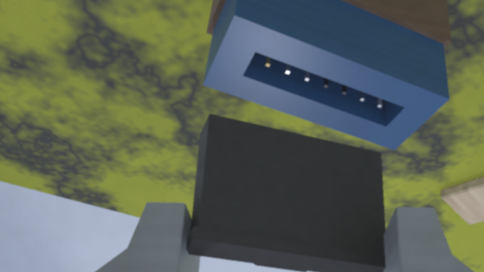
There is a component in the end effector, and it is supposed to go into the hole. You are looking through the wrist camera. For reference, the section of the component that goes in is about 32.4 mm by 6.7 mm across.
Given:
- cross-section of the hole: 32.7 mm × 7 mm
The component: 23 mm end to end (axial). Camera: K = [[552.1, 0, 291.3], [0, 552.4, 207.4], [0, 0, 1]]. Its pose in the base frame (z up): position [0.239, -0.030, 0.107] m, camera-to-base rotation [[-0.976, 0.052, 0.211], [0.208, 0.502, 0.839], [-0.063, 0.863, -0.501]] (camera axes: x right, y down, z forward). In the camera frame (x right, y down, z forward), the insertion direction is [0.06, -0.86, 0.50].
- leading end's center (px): (292, 142)
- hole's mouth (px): (325, 92)
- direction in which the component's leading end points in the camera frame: [0.02, -0.91, 0.41]
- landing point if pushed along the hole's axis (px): (297, 78)
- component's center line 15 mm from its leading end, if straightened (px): (287, 214)
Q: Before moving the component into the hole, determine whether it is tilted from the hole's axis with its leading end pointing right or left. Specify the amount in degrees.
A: 3° left
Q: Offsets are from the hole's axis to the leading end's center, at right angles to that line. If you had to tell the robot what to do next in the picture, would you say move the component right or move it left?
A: I'd say move it right.
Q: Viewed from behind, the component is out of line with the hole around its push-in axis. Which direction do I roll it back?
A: Clockwise
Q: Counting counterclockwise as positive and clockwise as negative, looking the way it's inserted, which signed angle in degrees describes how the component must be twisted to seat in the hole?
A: -2°
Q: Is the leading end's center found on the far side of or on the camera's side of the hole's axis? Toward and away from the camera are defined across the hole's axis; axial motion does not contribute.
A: camera's side
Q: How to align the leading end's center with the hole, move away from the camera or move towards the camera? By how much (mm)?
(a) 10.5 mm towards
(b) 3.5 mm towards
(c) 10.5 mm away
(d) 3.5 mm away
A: d
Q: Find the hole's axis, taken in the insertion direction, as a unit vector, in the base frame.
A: [0.00, 0.00, -1.00]
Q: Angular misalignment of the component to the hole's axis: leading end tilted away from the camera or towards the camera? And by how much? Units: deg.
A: 6° towards
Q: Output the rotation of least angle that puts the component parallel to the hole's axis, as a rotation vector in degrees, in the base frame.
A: [6, 1, 0]
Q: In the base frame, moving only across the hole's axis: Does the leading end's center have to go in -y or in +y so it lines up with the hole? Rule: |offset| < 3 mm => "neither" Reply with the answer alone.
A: +y
